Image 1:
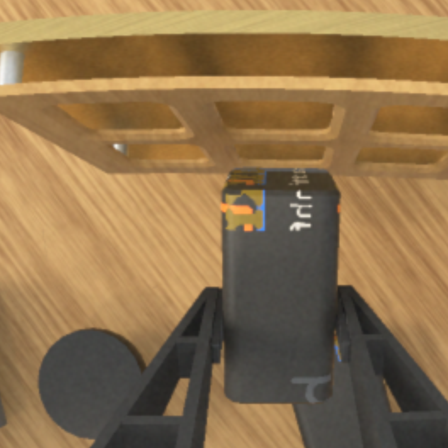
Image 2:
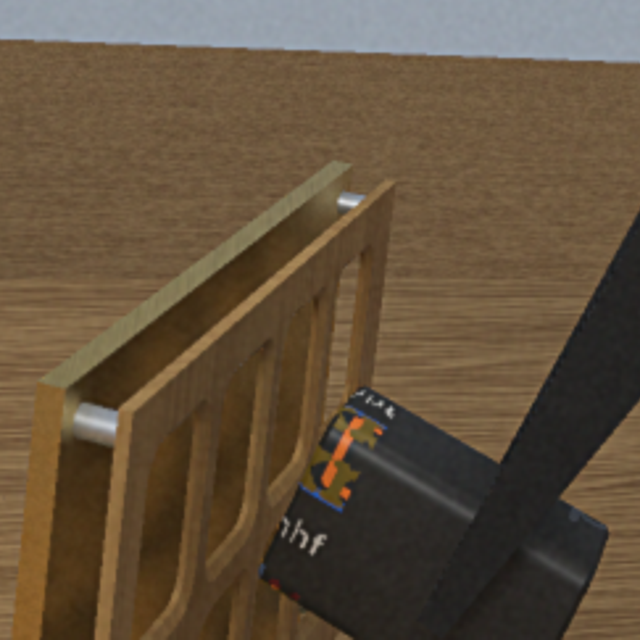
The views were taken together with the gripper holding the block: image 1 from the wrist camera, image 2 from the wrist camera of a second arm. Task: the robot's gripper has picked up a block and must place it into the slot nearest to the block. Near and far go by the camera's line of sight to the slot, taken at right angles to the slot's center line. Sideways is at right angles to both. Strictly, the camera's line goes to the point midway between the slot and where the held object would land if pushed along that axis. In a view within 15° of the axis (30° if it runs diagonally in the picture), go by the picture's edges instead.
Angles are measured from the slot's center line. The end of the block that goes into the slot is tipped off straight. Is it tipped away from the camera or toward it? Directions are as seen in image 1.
toward
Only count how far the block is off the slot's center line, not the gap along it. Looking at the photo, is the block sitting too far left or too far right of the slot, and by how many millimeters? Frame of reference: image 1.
Too far right, 1.4 mm
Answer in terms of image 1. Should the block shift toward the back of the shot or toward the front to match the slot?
Toward the front
